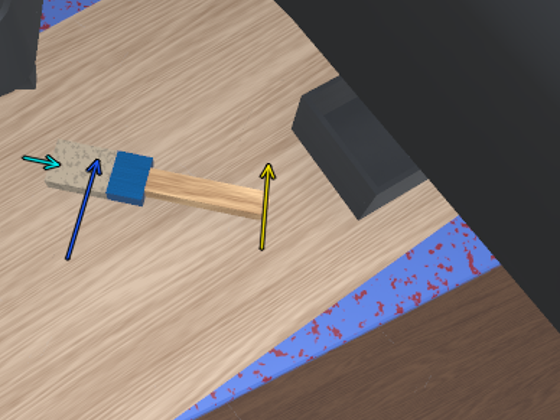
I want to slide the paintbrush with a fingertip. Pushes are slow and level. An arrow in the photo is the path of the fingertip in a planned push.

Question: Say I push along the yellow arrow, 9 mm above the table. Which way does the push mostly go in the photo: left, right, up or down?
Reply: up

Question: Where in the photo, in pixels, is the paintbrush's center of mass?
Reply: (146, 181)

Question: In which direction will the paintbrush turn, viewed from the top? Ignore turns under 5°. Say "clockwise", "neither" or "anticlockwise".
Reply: anticlockwise
